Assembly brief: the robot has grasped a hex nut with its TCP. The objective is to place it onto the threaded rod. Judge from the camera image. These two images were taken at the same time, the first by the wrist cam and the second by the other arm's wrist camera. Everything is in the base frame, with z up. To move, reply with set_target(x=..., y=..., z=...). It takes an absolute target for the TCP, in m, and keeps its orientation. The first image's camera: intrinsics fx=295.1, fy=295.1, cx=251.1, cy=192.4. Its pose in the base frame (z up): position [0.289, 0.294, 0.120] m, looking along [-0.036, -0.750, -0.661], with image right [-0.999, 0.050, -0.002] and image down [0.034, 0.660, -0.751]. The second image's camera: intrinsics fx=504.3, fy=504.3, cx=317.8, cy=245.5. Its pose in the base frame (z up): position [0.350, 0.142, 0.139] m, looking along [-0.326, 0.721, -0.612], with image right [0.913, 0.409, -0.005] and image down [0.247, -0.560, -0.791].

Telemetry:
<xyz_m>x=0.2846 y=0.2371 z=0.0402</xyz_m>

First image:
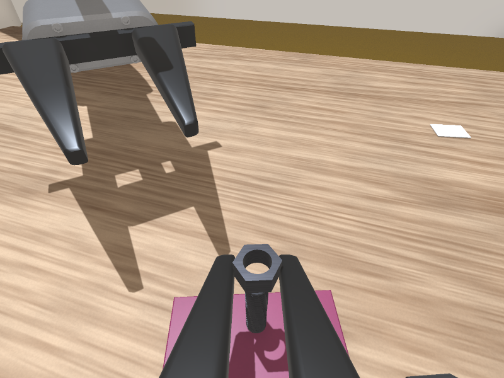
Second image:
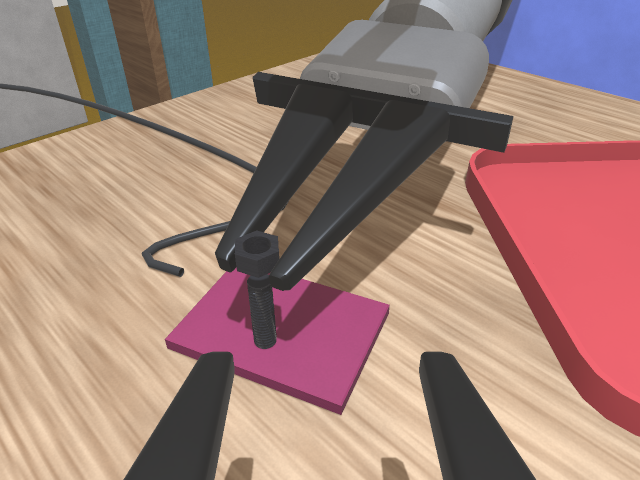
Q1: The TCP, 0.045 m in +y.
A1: set_target(x=0.2846, y=0.2821, z=0.0402)

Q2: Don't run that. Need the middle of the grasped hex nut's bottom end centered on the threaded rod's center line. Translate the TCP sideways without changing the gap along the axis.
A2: set_target(x=0.2846, y=0.2365, z=0.0402)
